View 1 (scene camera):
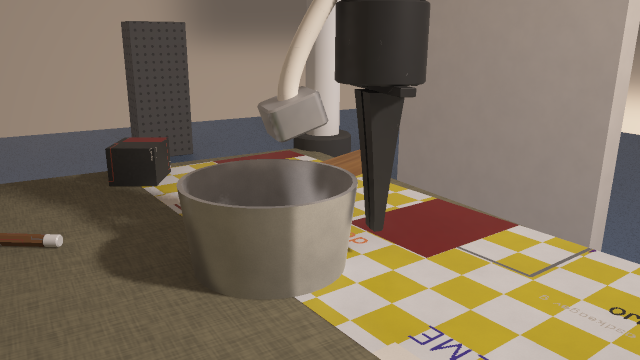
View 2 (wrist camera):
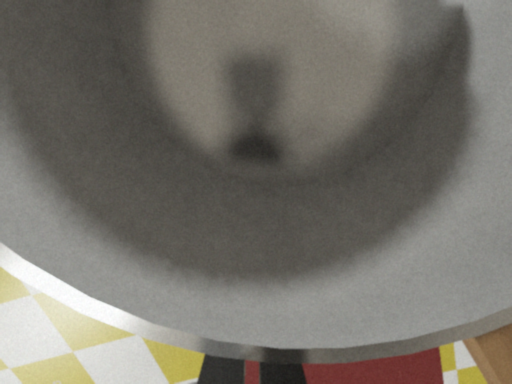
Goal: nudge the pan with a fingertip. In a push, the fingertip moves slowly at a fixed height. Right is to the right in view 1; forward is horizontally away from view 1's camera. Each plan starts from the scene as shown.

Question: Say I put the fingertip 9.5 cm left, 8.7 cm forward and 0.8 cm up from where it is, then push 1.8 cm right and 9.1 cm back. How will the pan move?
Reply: It slides along with almost no turn.

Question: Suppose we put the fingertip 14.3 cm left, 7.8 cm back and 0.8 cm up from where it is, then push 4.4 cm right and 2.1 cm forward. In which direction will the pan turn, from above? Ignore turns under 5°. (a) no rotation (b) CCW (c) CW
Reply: b

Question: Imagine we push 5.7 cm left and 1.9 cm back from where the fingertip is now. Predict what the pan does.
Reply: It slides, and turns clockwise by about 5° (seen from above).

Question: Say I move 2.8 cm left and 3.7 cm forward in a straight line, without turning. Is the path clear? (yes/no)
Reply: no

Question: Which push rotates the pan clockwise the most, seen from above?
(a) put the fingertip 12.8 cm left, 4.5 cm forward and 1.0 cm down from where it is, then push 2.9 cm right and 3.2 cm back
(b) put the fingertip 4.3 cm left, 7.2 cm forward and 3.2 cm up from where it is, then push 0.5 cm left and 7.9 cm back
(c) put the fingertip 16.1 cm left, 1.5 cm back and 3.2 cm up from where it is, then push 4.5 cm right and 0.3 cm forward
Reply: (b)

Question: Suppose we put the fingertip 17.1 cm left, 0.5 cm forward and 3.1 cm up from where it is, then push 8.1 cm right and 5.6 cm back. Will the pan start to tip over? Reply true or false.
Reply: false

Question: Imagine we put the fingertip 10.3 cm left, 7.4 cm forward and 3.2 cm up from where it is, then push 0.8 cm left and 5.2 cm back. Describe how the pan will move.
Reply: It slides, and turns counterclockwise by about 15° (seen from above).

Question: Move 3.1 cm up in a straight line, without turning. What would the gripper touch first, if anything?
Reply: Nothing
